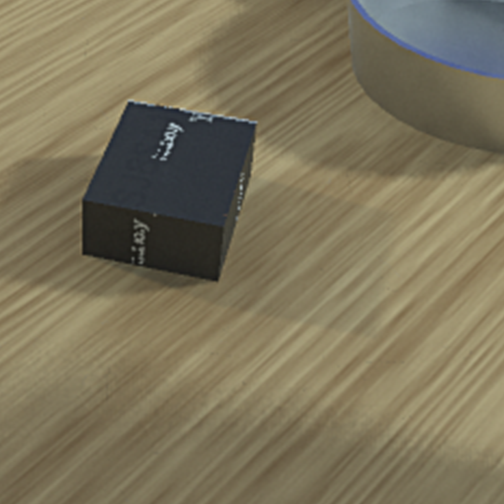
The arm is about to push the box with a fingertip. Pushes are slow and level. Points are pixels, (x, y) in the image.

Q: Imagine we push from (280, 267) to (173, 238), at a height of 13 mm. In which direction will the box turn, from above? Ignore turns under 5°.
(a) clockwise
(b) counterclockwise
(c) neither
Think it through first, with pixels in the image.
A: In the image, it goes mostly left.
The center of mass is at (171, 186).
The push's line passes below the center of mass.
Pushing left, below the center of mass, turns it clockwise.
Answer: a
